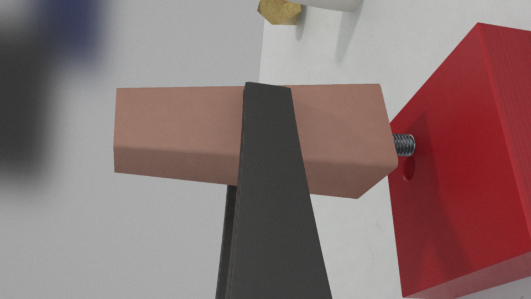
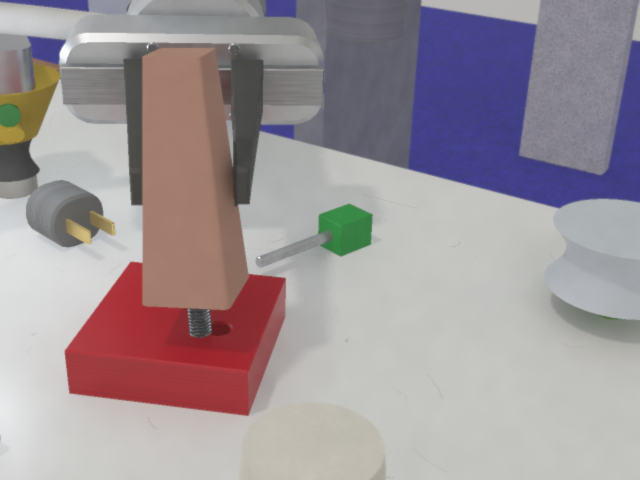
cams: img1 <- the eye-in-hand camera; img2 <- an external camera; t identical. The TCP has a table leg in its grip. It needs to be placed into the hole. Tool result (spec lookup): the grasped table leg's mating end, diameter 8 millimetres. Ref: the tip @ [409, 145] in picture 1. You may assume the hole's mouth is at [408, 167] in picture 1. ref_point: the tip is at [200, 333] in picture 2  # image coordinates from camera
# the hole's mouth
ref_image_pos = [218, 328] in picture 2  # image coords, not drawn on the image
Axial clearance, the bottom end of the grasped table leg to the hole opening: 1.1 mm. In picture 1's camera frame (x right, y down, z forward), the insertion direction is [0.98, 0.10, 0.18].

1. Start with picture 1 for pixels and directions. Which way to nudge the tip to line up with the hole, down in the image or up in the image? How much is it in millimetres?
down, 7.8 mm
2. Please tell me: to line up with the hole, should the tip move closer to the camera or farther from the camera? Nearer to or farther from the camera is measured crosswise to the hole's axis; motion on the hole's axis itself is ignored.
farther
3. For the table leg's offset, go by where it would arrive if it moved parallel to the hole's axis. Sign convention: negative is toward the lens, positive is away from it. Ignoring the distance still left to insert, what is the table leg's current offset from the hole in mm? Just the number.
-1.3
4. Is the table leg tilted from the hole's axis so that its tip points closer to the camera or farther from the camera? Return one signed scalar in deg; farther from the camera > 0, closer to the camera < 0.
6.3
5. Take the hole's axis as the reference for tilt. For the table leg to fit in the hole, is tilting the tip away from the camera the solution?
No
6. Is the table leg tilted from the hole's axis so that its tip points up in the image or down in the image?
up
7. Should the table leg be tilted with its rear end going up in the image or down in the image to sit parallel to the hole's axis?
up
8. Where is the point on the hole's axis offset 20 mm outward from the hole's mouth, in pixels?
[354, 162]
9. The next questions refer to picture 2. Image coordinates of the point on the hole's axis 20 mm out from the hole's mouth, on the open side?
[217, 279]
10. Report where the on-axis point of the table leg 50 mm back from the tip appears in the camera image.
[190, 198]
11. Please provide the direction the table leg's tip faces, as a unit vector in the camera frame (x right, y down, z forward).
[0.02, 0.94, 0.35]
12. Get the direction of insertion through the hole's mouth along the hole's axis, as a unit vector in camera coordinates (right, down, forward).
[-0.03, 0.89, 0.45]
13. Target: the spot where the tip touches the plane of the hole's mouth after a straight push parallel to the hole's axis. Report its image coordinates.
[200, 335]
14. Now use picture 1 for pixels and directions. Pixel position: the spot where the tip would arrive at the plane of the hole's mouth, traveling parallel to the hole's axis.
[412, 145]
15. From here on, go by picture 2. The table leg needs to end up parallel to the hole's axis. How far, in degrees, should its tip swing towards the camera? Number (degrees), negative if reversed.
-6.8
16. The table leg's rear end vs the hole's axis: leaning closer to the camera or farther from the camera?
farther
